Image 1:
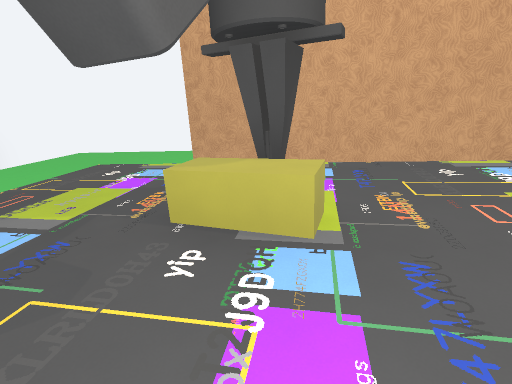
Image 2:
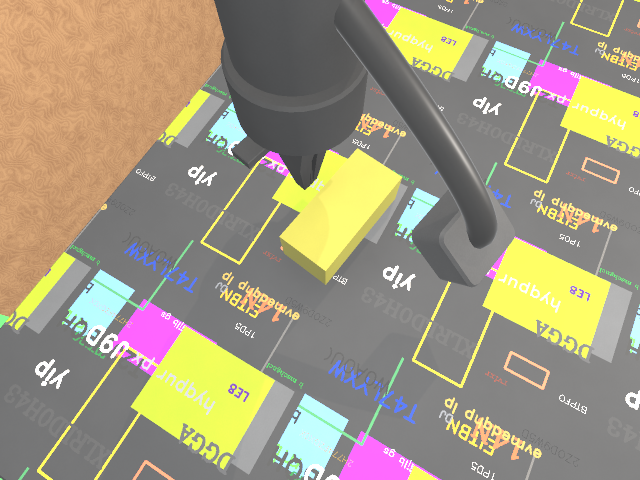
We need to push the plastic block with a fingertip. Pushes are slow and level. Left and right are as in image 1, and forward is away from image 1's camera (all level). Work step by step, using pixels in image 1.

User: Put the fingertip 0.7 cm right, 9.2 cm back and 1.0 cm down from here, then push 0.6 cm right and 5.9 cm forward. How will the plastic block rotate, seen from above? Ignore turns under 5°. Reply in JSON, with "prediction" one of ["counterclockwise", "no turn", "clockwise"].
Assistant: Center of mass: (246, 191)
Path: (300, 242) to (295, 198)
Looking along the push, its line passes 3.0 cm right of the center of mass.
Pushing on the right turns it counterclockwise.
Answer: {"prediction": "counterclockwise"}
